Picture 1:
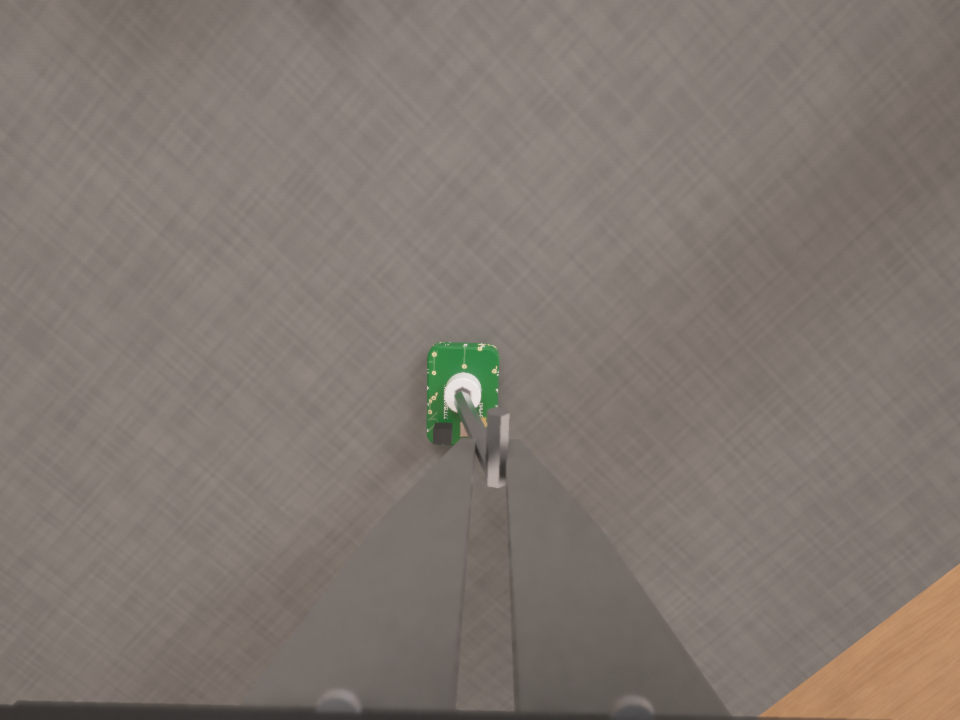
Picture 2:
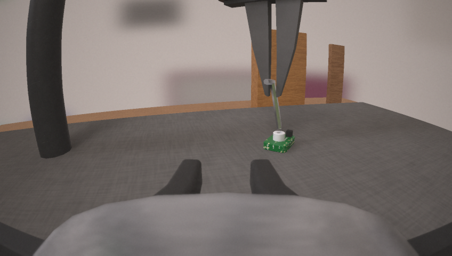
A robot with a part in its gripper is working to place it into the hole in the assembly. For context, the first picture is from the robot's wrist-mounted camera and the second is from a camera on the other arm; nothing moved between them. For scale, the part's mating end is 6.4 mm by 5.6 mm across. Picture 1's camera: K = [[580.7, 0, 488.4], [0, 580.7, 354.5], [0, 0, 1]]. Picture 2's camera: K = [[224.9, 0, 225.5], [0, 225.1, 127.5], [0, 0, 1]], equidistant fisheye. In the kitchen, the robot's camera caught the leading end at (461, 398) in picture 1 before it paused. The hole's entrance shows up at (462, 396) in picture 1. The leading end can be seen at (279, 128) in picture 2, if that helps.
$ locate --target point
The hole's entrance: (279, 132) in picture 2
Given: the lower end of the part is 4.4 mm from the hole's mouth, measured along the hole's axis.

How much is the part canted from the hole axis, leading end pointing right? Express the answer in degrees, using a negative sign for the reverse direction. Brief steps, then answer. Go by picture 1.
Leading end at (461, 398)
50 mm back along its center line: (492, 464)
If it were straight, that would be at (451, 450)
The difference has a component of 43.2 px right
At about 3.43 px/mm, that's 43.2 / 3.43 = 12.6 mm
Its rear end leans asin(12.6 / 50) = 15° that way, so its leading end points left
=> -15

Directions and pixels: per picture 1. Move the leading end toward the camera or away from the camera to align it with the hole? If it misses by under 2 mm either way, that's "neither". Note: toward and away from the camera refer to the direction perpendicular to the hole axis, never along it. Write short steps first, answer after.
Picture 1: leading end at (461, 398), hole at (462, 396)
Picture 2: leading end at (279, 128), hole at (279, 132)
Let g be the gap along the axis, d the offset away from picture 1's camera, and s the offset to the right in picture 1
s ≈ -0.4 mm
In picture 1 it looks 0.9 mm out along the axis: 0.3 g + 0.95 d = 0.9
In picture 2 it looks 4.0 mm out along the axis: 0.95 g + 0.28 d + 0.14 s = 4.0
Solving: g = 4.4 mm, d = -0.4 mm
=> neither

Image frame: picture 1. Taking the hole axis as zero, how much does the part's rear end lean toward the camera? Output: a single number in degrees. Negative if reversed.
-3

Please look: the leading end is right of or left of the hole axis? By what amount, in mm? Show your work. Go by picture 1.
Leading end at (461, 398), hole at (462, 396)
Gap along the axis ≈ 4.4 mm
Pushed straight in, it lands at (461, 394)
Its miss has a component of 1.0 px left
Scale that way ≈ 2.63 px/mm
Offset = 1.0 / 2.63 = 0.4 mm
=> left, 0.4 mm

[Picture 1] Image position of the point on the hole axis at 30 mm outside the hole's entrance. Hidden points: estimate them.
(457, 423)

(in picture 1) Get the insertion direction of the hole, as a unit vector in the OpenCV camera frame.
[0.01, -0.23, 0.97]

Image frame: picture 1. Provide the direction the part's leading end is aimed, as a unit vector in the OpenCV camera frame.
[-0.23, -0.32, 0.92]

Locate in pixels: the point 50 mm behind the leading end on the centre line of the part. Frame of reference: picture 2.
(272, 85)

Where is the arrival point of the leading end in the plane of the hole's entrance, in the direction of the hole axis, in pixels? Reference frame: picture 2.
(279, 132)

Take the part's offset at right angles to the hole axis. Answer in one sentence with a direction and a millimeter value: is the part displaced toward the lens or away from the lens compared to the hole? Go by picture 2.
It is displaced 0.6 mm toward the lens.

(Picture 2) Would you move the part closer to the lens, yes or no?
No
